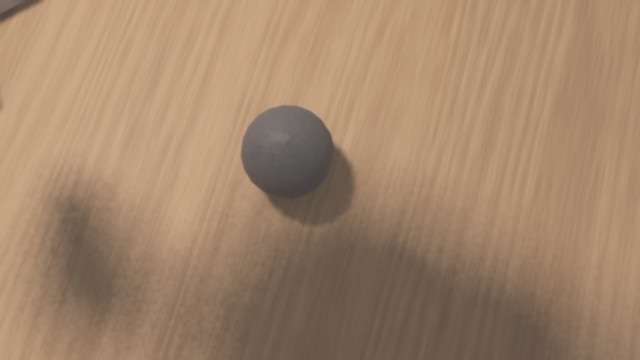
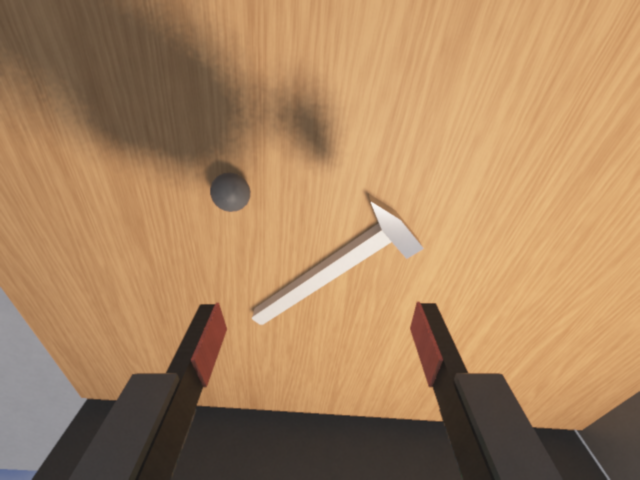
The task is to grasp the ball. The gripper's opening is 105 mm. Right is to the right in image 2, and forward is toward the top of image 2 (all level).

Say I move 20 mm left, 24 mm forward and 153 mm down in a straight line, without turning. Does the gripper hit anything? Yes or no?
Yes
